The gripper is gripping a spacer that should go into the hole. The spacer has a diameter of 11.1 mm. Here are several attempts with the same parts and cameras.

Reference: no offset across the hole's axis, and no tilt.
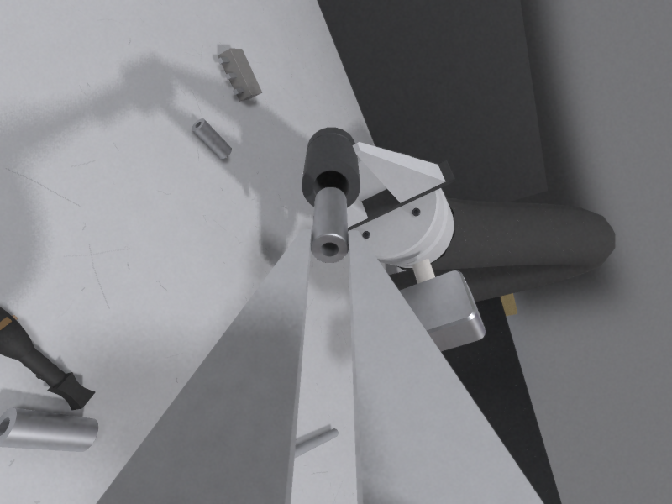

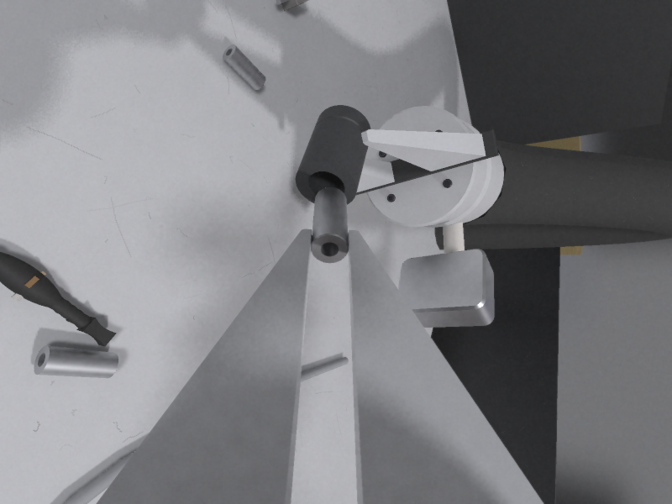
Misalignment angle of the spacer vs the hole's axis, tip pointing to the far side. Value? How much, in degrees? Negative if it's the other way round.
+19

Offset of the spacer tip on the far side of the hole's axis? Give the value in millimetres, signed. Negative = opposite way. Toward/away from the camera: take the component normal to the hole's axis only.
+2.8

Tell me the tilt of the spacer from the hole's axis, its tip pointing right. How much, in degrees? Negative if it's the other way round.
-8

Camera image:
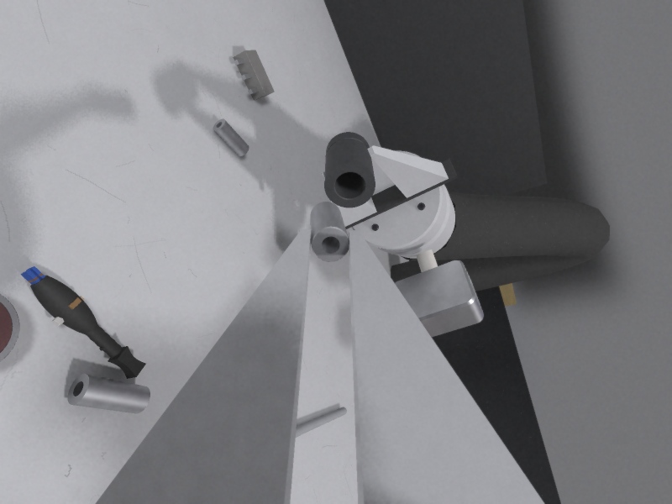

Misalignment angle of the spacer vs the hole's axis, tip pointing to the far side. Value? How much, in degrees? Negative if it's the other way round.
+17

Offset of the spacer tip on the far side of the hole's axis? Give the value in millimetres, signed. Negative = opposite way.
-4.6

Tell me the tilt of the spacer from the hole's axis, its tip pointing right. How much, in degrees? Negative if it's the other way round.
-5

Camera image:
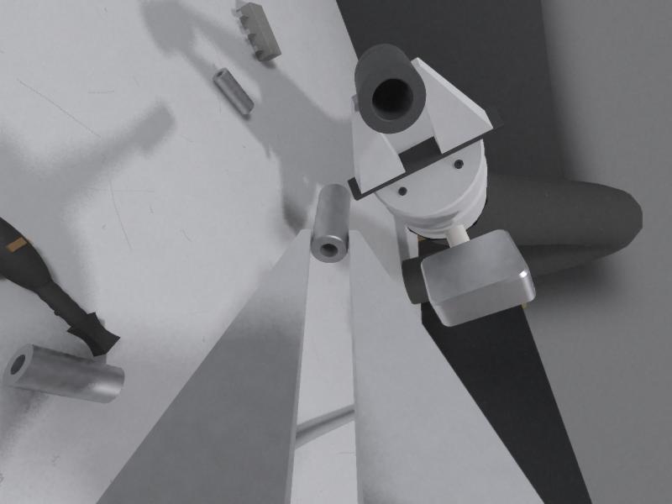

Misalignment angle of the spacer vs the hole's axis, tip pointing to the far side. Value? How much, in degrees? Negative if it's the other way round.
-3

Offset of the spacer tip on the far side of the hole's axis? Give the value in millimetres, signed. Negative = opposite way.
+25.1

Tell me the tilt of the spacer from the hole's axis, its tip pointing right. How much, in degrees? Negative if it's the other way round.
+4

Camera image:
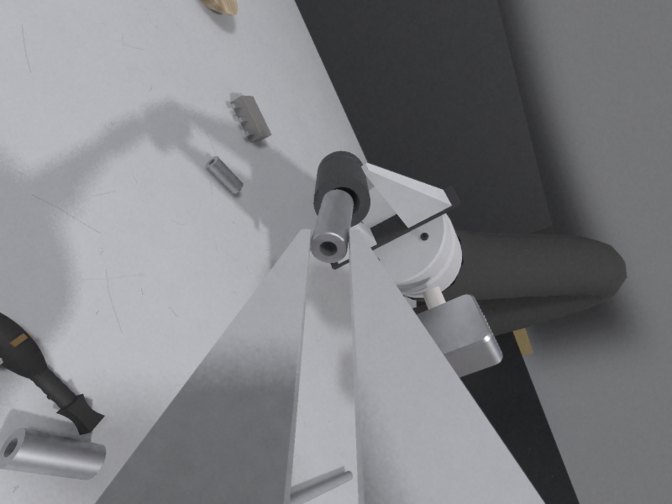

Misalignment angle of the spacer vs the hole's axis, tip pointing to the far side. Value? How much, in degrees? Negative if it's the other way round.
-4

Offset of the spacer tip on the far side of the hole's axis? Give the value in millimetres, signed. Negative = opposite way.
-4.6

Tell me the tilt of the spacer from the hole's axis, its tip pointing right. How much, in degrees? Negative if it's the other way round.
+6

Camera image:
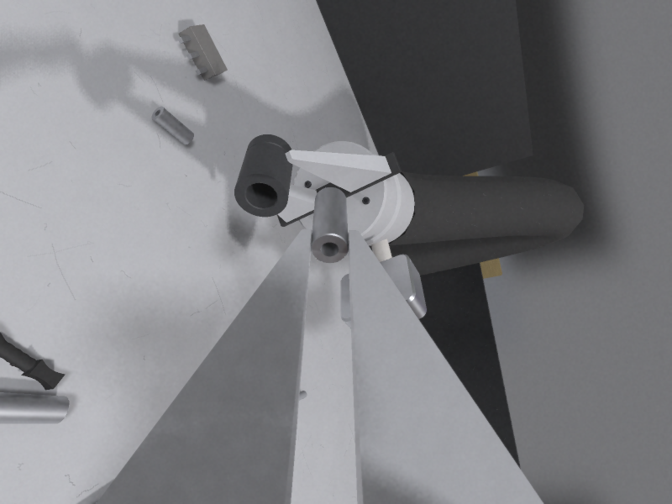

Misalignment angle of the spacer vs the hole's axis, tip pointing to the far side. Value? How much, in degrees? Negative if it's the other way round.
+6

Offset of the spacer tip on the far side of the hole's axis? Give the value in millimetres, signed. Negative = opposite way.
-17.4

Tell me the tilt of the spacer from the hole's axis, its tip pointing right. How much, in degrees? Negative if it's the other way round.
+2

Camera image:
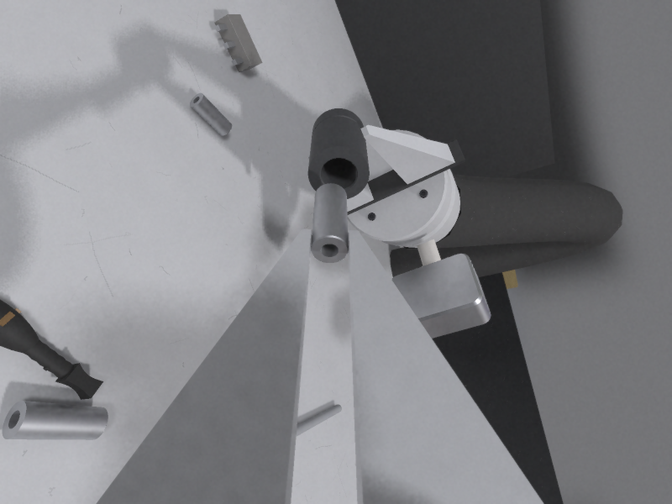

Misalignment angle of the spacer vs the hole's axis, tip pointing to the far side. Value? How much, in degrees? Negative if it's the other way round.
0

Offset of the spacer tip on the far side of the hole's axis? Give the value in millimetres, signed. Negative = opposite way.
+3.9

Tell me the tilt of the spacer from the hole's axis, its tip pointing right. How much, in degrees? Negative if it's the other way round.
0
